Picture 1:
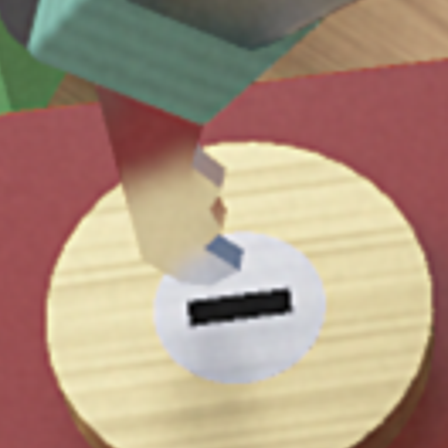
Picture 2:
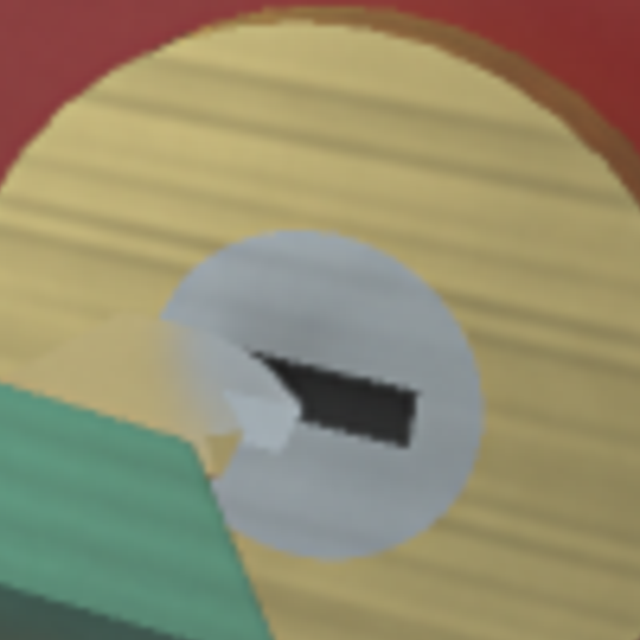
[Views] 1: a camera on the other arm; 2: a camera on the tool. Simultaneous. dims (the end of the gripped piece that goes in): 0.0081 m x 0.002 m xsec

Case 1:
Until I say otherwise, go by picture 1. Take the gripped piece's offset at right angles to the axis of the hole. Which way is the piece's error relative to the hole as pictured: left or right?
Left

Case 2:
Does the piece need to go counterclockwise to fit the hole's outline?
Yes

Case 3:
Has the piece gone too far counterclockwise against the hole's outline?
No

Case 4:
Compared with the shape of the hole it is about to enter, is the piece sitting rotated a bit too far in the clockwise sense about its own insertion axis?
Yes

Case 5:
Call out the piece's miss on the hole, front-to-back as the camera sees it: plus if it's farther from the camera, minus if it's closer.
+2 mm

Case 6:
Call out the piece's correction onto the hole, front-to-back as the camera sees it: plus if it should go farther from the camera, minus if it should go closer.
-2 mm

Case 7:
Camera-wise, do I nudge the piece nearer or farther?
nearer

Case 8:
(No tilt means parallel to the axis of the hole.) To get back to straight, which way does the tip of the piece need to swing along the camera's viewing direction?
Away from the camera

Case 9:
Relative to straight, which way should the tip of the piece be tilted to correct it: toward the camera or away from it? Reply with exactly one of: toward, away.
away
